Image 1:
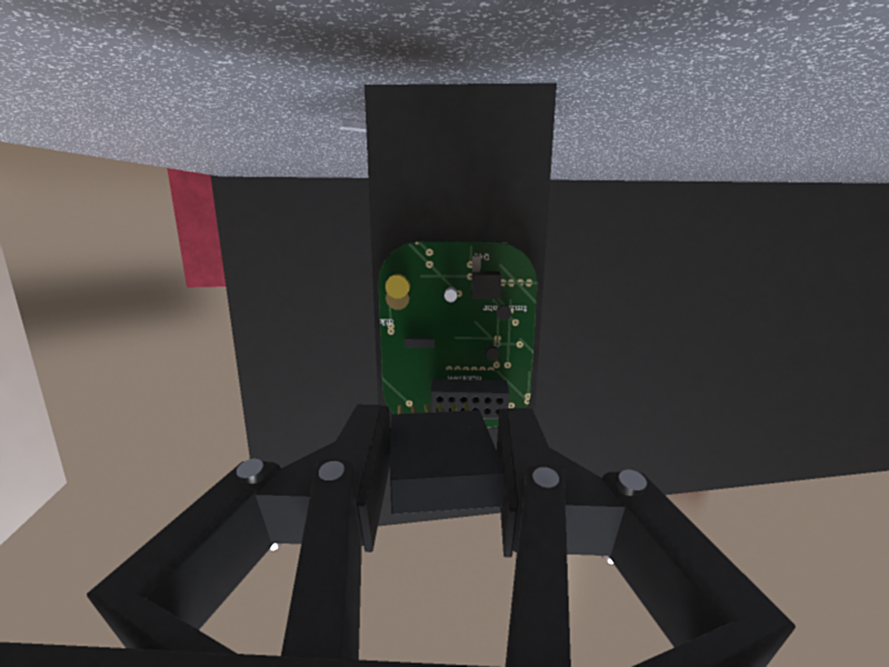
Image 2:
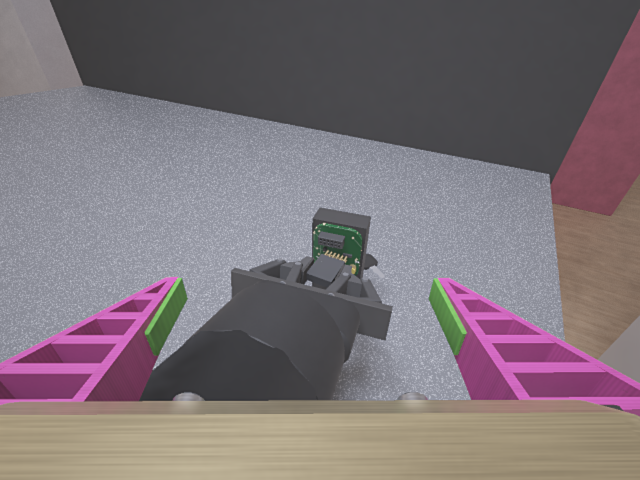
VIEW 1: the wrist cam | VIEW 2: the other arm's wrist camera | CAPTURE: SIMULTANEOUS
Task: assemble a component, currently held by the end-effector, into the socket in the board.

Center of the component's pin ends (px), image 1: (433, 412)
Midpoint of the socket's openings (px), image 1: (469, 405)
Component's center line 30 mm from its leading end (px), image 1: (445, 477)
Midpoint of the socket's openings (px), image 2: (329, 243)
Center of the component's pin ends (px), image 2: (336, 255)
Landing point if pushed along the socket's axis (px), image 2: (340, 248)
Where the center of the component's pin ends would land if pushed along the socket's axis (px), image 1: (436, 394)
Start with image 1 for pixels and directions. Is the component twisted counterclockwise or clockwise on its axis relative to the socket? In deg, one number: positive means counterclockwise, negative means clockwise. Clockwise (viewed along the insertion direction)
0
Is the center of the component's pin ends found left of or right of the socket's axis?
Left
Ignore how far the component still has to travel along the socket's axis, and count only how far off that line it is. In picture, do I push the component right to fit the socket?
Yes
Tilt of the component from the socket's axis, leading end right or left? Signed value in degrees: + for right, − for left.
-9
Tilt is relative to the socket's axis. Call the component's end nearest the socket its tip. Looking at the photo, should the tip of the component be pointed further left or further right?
It should be pointed further right.
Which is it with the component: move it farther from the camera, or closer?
Move it farther from the camera, 2.7 mm.
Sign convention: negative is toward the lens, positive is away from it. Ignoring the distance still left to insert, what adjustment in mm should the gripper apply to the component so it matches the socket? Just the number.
2.7
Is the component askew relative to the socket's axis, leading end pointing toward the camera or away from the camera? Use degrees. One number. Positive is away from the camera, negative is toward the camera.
+1
